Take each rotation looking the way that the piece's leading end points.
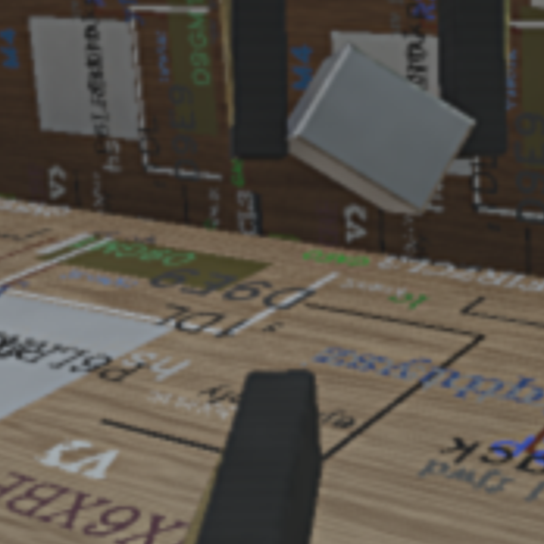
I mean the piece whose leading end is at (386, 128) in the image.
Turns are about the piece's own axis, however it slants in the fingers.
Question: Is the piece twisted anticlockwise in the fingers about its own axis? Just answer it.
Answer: yes
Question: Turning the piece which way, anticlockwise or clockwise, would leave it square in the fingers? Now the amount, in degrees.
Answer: clockwise, 32 deg
